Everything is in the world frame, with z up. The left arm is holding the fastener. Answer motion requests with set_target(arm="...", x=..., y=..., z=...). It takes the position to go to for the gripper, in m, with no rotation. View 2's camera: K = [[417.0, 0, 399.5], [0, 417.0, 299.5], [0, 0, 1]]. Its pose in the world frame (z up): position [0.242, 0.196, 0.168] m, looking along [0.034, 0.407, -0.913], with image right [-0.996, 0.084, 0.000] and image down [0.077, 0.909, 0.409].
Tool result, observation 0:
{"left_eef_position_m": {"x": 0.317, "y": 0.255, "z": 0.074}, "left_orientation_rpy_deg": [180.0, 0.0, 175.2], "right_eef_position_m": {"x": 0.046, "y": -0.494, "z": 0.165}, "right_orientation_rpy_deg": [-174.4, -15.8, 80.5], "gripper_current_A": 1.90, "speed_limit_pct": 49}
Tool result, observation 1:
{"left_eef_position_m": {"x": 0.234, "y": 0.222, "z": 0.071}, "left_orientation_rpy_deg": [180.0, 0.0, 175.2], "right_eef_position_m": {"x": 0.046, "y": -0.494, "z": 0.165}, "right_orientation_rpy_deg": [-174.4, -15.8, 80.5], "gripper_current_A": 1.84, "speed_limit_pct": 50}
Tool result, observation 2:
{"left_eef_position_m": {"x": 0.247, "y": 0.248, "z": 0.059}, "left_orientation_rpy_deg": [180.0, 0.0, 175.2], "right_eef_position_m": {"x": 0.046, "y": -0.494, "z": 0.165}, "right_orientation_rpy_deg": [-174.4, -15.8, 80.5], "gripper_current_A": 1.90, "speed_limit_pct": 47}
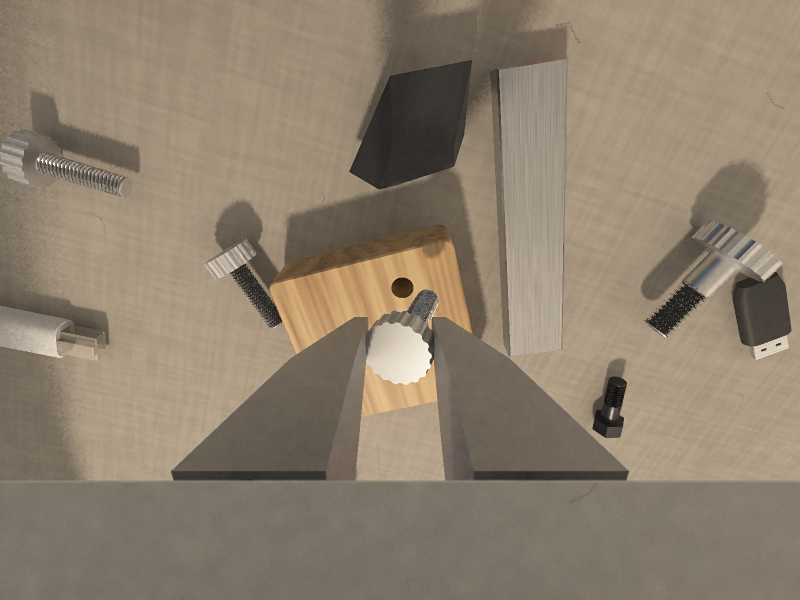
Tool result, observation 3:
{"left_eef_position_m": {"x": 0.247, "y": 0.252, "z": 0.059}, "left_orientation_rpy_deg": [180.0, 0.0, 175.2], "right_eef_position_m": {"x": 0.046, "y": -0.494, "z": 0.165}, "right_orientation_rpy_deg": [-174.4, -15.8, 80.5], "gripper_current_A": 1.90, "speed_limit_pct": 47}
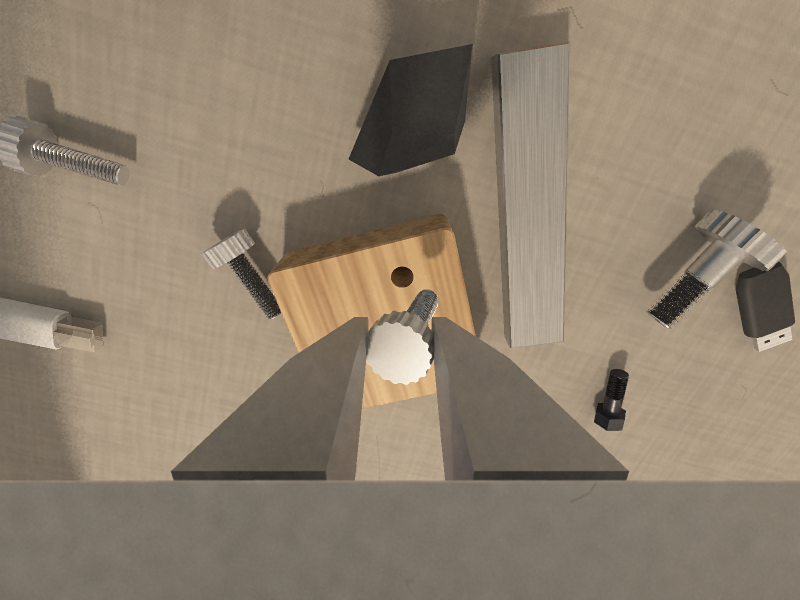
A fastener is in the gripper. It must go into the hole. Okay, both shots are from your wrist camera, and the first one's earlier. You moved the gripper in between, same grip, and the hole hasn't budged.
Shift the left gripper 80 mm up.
set_target(arm="left", x=0.247, y=0.252, z=0.139)
